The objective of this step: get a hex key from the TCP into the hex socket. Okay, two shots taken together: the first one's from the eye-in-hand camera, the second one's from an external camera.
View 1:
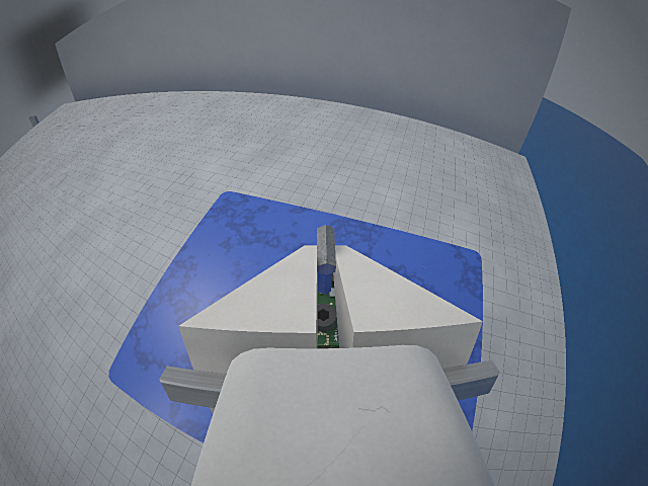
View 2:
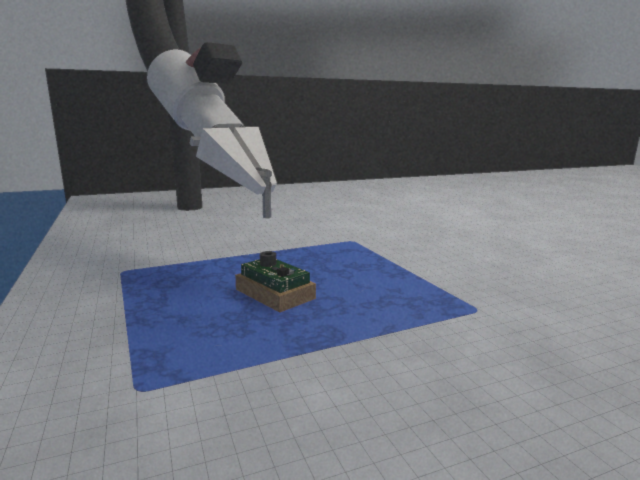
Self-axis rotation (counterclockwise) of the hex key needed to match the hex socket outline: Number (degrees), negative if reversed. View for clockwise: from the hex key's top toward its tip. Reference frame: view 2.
0
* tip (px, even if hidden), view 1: (324, 288)
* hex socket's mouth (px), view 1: (323, 314)
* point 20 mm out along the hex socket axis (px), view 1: (323, 302)
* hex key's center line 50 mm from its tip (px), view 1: (325, 233)
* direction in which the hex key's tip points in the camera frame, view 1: [-0.01, 0.62, 0.79]
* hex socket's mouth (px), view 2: (267, 253)
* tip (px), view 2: (267, 217)
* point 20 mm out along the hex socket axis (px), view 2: (267, 235)
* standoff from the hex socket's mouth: 3.97 cm
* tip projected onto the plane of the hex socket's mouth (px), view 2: (267, 253)
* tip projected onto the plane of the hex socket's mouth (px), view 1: (323, 314)
